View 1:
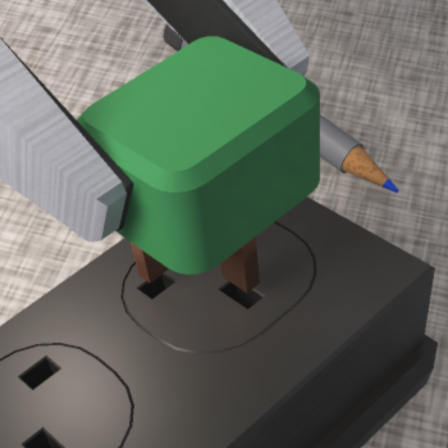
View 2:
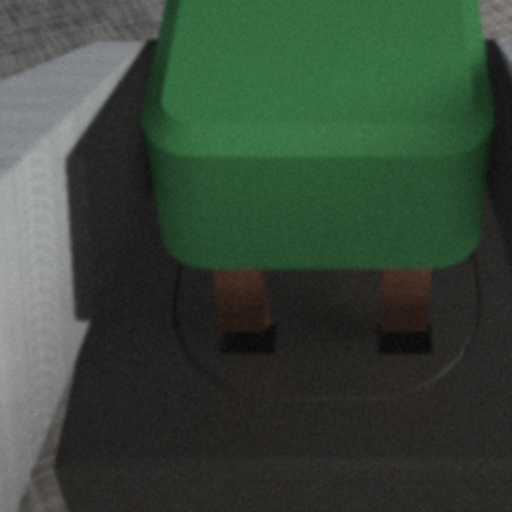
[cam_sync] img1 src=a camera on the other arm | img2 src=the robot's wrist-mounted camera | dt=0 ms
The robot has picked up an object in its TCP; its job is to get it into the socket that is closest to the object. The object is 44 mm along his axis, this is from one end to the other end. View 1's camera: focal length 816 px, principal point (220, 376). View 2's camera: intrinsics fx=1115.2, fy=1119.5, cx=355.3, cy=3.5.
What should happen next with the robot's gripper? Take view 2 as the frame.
It's lined up and straight, so push it straight in.
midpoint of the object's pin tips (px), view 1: (217, 266)
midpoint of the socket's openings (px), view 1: (218, 277)
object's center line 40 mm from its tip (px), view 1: (197, 116)
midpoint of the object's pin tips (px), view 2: (325, 265)
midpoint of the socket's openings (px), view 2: (327, 280)
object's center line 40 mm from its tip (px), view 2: (320, 61)
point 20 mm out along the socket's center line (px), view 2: (324, 190)
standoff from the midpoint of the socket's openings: 3.6 mm
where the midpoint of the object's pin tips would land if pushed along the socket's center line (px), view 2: (326, 280)
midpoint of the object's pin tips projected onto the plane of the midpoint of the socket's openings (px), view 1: (219, 276)
